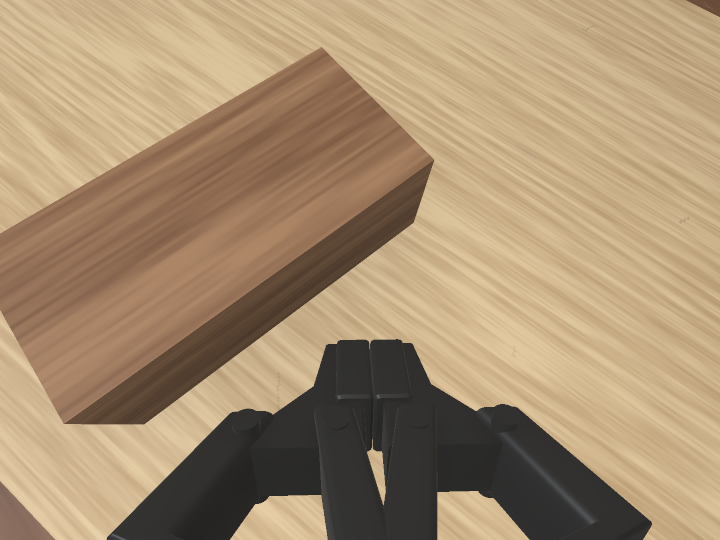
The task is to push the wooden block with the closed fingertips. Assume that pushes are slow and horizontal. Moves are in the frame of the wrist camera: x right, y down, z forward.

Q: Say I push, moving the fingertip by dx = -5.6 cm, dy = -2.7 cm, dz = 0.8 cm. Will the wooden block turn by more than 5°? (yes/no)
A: yes

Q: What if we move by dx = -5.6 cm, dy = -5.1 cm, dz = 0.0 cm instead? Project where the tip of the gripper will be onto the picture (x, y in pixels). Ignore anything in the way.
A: (117, 138)

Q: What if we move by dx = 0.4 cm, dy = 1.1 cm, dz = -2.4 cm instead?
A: (396, 462)

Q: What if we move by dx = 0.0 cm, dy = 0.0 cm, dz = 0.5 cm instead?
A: (368, 361)
